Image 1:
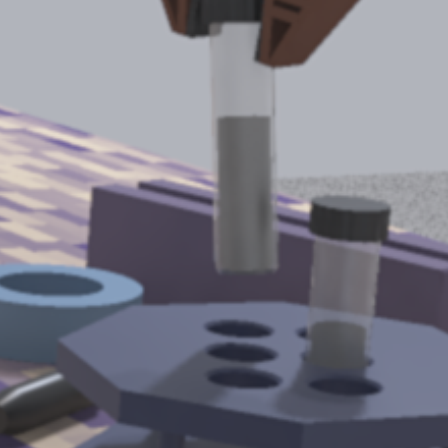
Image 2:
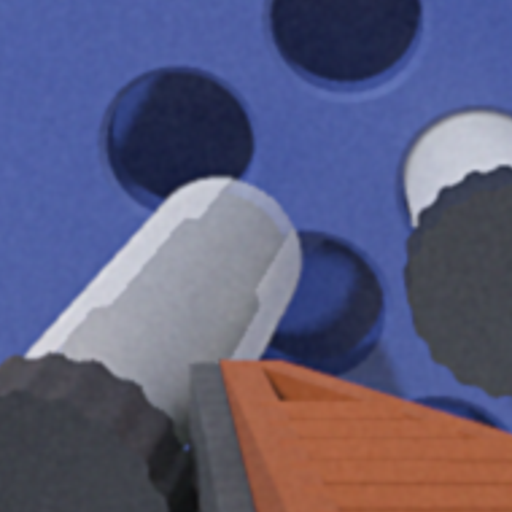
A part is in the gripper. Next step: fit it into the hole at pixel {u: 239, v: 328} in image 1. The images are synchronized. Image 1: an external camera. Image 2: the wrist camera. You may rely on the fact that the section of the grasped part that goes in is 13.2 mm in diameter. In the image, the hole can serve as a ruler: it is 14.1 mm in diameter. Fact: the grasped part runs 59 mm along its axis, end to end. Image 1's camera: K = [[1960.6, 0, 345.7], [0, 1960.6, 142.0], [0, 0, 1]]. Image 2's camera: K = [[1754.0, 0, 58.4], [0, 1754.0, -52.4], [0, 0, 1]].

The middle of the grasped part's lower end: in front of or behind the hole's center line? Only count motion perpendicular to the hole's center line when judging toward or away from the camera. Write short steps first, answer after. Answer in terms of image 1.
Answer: Image 1: tip at (247, 271), hole at (239, 328)
Image 2: tip at (225, 251), hole at (179, 147)
Let g be the gap along the axis, d the offset away from image 1's camera, and s the offset to the right in image 1
s ≈ 0.7 mm
In image 1 it looks 12.2 mm out along the axis: 0.97 g + 0.24 d = 12.2
In image 2 it looks 6.8 mm across the axis (right is positive): -0.82 d + 0.57 s = 6.8
Solving: g = 14.5 mm, d = -7.8 mm
Final answer: In front
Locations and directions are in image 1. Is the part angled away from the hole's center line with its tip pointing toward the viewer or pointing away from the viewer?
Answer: Toward
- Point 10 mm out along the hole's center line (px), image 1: (242, 283)
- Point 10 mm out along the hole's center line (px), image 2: (170, 171)
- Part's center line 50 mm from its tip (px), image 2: (69, 476)
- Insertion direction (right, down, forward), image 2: [0.15, -0.10, 0.98]
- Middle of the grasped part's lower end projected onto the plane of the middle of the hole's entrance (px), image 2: (233, 209)
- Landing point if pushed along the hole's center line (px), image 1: (241, 337)
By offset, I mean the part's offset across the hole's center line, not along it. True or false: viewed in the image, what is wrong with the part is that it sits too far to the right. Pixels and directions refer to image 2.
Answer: True
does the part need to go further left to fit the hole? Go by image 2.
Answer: yes
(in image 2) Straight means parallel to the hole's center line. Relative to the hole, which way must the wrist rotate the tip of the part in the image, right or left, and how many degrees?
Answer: Left, 8 degrees
